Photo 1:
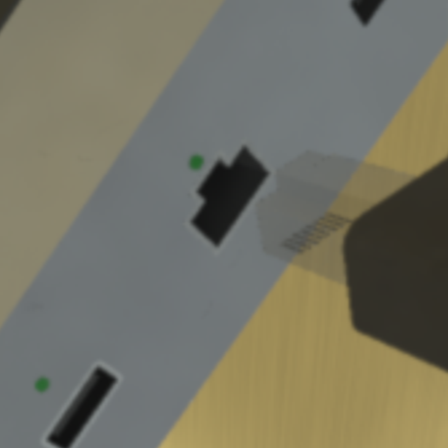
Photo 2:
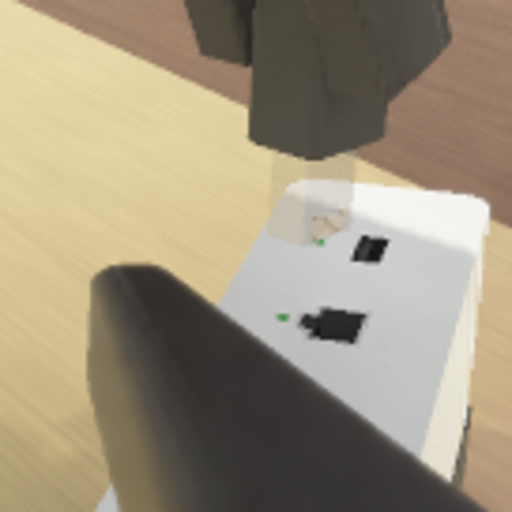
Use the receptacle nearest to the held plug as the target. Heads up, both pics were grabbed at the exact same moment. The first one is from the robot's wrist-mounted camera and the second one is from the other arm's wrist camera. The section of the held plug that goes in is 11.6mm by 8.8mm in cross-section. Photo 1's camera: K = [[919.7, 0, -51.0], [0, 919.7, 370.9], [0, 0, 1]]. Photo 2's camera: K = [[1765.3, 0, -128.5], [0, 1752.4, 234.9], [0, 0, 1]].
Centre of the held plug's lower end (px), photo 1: (296, 202)
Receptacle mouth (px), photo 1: (230, 197)
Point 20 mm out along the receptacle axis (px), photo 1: (352, 240)
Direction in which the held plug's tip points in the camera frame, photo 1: [-0.45, -0.40, 0.80]
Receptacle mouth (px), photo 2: (337, 325)
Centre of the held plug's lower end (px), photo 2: (308, 232)
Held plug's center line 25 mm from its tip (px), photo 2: (320, 76)
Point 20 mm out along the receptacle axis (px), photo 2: (347, 205)
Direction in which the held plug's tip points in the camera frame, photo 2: [0.02, 0.93, 0.37]
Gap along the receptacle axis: 15 mm
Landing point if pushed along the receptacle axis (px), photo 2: (302, 320)
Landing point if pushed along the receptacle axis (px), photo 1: (209, 174)
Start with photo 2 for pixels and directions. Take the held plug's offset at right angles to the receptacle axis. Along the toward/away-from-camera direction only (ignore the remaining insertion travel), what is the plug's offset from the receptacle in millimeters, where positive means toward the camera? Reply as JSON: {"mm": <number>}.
{"mm": -1}
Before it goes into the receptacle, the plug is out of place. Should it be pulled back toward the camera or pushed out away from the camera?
Pulled back
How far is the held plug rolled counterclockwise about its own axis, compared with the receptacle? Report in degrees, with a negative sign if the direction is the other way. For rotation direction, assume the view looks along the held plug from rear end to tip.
-29
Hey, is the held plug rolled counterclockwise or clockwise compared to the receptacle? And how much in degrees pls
Clockwise, 29°
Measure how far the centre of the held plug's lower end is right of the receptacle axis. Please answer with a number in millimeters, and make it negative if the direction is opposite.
-5
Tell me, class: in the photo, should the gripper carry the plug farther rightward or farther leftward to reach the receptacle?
It should carry it farther rightward.
